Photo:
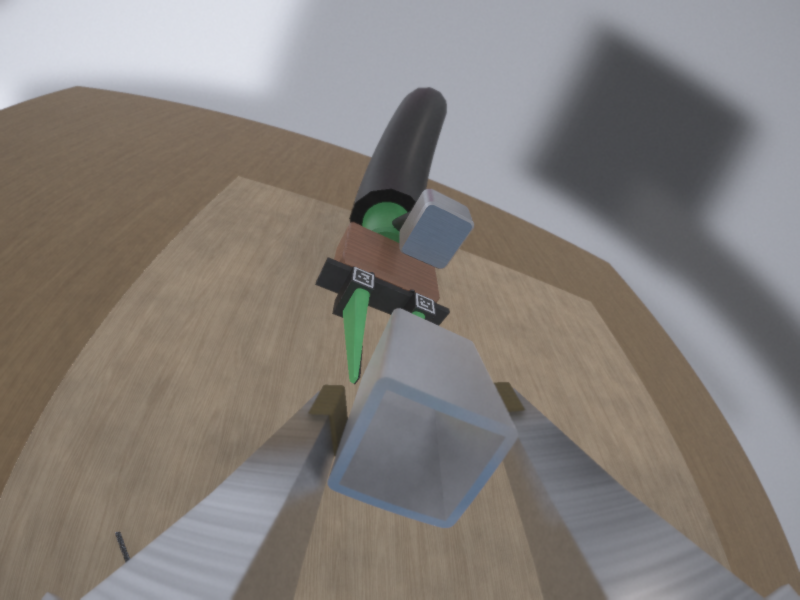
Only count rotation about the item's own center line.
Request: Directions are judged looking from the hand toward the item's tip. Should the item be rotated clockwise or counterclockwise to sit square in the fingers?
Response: Counterclockwise

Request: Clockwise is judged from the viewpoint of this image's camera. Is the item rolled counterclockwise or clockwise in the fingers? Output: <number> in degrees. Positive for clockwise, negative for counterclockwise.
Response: 26
